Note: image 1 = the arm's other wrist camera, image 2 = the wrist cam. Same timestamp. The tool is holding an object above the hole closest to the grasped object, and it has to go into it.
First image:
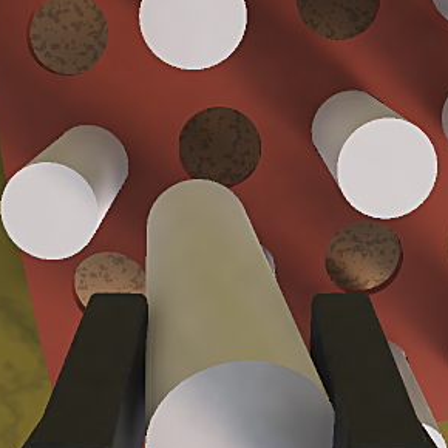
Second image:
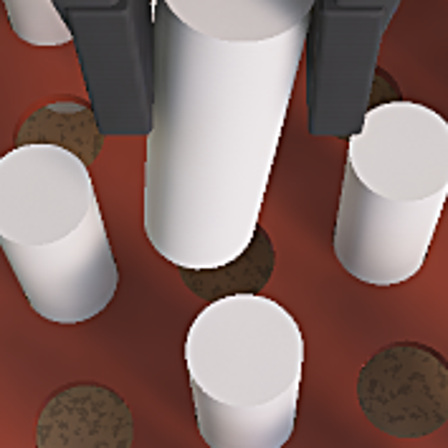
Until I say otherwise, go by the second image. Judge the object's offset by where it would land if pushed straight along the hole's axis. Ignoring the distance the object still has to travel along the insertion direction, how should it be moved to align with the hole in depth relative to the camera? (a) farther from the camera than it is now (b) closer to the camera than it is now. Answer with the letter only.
a
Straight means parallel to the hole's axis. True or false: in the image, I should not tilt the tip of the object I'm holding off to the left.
True
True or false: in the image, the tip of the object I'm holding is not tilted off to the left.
False
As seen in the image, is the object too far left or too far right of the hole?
Too far left
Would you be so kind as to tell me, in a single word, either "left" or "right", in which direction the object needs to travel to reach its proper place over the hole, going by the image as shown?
right
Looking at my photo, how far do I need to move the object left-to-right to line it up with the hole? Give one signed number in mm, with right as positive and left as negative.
+5 mm
